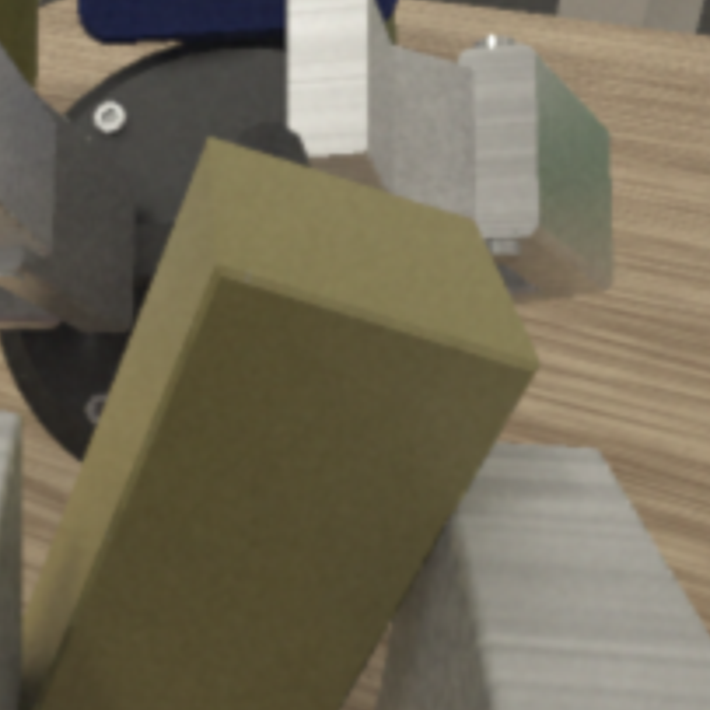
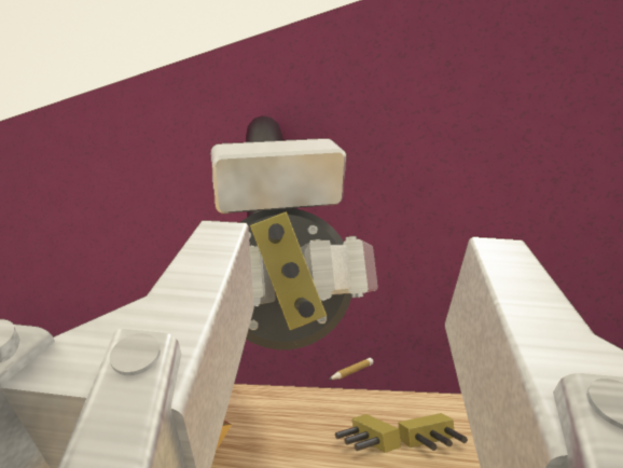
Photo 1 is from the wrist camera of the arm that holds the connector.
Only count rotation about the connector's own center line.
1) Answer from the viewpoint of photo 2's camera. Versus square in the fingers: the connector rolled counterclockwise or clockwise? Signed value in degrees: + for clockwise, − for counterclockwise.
-16

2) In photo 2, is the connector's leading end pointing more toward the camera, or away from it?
toward
